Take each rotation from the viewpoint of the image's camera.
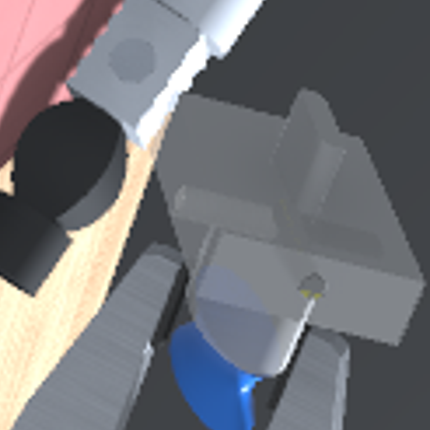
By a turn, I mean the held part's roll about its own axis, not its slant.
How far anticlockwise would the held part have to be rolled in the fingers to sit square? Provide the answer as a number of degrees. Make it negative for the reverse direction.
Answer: -31
